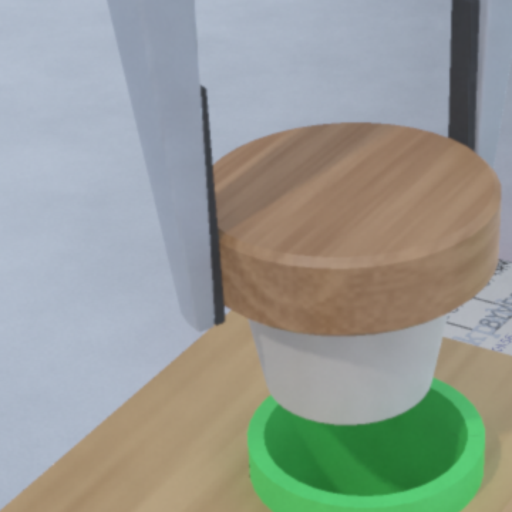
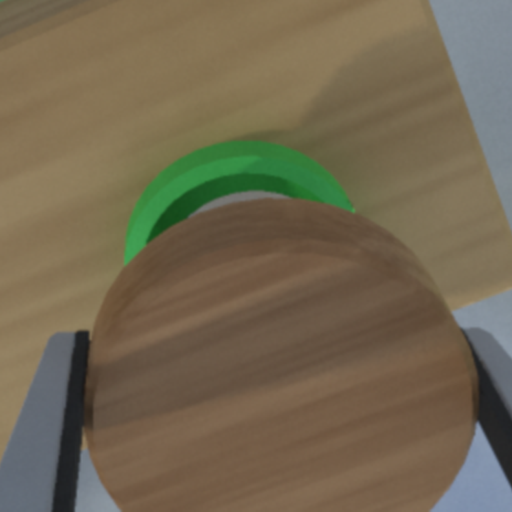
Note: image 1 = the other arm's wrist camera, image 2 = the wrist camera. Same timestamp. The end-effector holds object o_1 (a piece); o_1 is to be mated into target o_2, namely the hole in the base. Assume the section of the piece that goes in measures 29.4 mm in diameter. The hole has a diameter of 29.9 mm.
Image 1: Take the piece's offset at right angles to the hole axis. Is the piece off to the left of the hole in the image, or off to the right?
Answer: It's off to the left.

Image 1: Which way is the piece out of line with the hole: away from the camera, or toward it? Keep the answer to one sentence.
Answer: It is out of line away from the camera.
